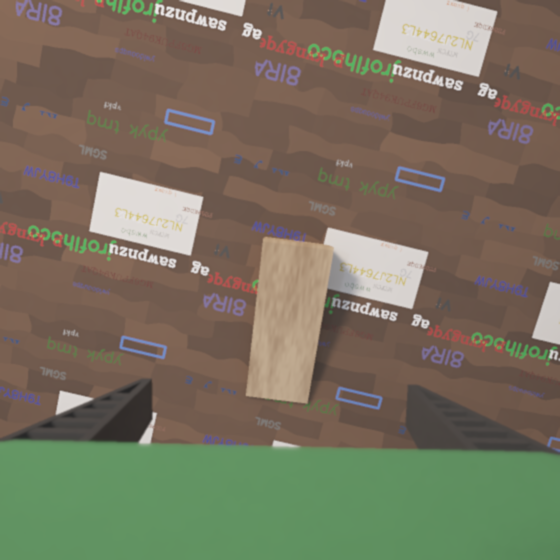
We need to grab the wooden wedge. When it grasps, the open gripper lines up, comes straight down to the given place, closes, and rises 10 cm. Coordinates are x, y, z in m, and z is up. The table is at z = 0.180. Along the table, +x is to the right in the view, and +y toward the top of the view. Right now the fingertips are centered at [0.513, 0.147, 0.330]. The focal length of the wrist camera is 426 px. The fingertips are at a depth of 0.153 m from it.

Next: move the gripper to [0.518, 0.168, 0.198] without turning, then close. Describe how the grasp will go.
It's held firmly, and lifts cleanly.

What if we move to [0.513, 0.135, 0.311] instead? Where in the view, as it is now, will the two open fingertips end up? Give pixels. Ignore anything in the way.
[167, 409] and [391, 414]

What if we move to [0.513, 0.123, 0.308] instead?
[171, 432] and [388, 437]

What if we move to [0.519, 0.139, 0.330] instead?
[170, 421] and [422, 427]

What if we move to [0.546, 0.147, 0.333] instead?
[244, 401] and [502, 407]

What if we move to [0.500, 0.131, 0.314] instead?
[134, 420] and [359, 425]

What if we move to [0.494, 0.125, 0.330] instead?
[101, 456] and [350, 462]

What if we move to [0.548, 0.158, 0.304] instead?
[254, 348] and [473, 353]

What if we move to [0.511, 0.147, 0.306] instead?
[164, 375] and [384, 380]
